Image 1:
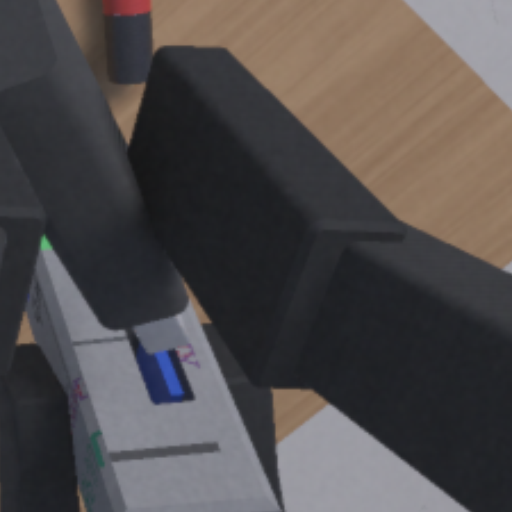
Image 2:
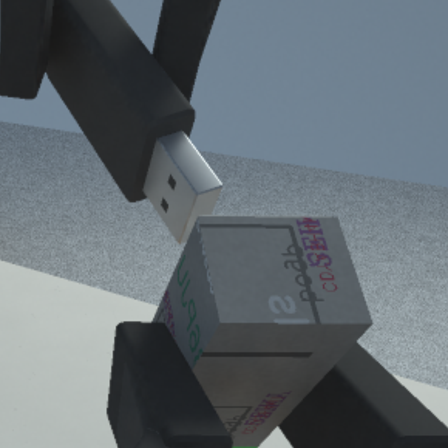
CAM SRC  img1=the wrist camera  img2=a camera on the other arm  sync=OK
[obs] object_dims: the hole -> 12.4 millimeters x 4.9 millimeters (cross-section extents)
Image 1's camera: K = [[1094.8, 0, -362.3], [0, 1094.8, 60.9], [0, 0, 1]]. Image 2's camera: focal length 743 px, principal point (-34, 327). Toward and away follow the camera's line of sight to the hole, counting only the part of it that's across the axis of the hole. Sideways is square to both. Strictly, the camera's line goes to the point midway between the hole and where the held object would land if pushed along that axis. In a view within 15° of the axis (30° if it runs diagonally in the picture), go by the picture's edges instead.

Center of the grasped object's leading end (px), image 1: (152, 301)
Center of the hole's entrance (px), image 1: (155, 355)
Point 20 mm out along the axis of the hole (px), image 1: (178, 258)
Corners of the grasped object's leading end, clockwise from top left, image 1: (117, 261), (157, 250), (191, 345), (148, 355)
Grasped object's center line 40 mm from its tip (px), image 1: (33, 88)
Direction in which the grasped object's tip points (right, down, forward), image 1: [0.54, 0.60, 0.59]
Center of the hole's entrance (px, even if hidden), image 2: (229, 295)
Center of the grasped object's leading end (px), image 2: (200, 216)
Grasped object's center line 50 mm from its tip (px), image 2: (59, 16)
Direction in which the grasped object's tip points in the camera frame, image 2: [0.36, 0.80, -0.48]
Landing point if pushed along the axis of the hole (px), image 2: (216, 292)
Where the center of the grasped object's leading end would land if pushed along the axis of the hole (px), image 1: (139, 364)

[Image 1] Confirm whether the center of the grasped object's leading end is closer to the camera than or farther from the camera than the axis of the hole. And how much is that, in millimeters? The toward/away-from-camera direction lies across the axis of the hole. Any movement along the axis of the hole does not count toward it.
Closer, 2 mm

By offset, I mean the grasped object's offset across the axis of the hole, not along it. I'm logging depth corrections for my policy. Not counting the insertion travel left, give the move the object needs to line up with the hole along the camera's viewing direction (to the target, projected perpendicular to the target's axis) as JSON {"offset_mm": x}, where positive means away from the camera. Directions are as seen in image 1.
{"offset_mm": 2}

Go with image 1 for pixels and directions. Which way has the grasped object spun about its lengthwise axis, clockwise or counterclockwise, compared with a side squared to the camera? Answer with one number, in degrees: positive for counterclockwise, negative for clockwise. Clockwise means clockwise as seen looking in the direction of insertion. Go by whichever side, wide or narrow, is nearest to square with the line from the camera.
-9

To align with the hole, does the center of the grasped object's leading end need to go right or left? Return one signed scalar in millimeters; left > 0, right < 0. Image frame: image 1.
-1

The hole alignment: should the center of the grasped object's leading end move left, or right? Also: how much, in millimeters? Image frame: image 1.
Right, 1 mm

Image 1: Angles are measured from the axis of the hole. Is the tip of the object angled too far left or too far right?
Too far right

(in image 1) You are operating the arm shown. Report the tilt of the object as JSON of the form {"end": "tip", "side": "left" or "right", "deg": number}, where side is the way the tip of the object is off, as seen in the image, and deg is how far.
{"end": "tip", "side": "right", "deg": 19}

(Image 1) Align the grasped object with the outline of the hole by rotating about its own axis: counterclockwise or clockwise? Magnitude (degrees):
Counterclockwise, 2°

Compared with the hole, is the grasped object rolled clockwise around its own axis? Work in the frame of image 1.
Yes

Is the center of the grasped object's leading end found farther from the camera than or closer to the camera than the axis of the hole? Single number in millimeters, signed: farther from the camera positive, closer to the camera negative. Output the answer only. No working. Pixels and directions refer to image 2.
-2

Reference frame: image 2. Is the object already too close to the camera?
Yes
